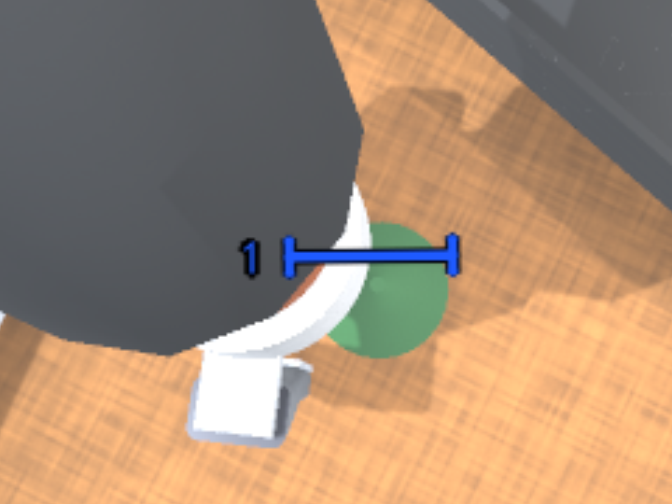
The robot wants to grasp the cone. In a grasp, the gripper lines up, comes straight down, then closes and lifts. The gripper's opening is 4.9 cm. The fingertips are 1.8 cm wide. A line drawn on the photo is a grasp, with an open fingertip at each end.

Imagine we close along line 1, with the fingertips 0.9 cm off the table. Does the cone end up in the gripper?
No
